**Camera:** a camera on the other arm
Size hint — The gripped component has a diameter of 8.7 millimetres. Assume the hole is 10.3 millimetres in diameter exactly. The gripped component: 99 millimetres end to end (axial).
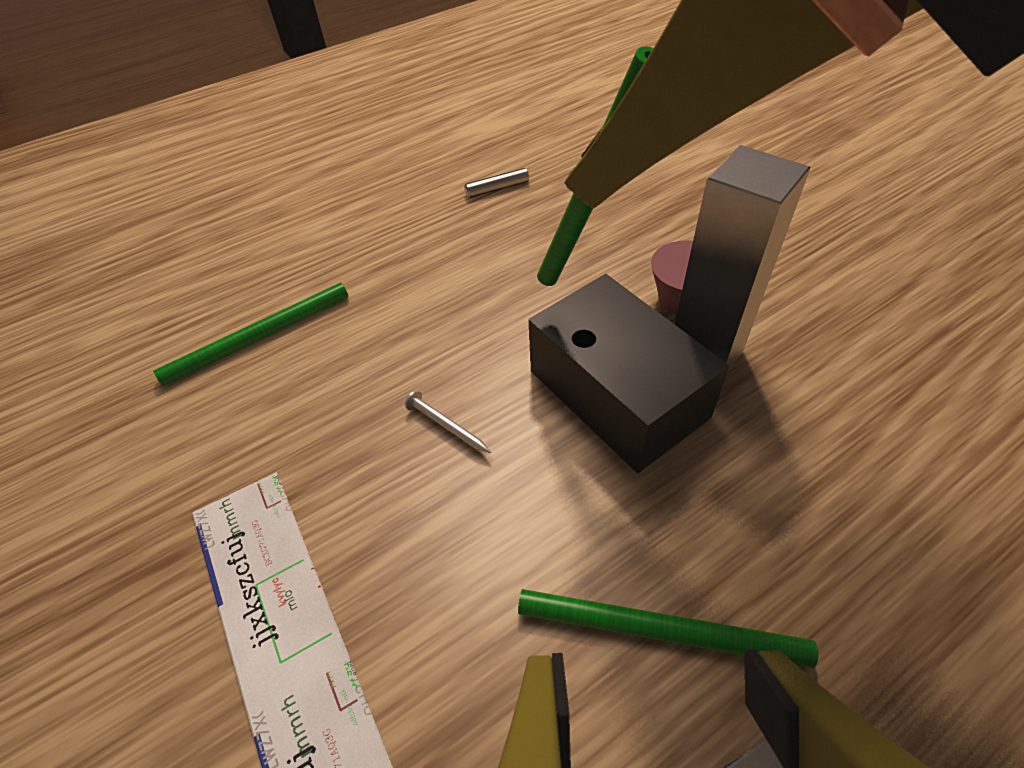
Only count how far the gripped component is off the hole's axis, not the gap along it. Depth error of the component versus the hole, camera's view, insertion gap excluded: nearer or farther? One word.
farther
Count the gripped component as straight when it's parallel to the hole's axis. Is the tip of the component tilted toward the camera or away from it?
away
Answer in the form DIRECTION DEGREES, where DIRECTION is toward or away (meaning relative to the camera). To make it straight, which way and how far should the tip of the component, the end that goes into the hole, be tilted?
toward 10
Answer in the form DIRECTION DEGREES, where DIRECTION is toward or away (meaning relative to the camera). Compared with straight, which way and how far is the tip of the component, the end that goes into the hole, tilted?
away 10
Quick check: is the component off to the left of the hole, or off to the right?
It's off to the left.
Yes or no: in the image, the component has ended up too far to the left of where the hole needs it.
Yes
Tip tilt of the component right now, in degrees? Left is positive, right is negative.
+17°
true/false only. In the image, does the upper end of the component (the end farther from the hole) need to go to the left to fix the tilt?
true
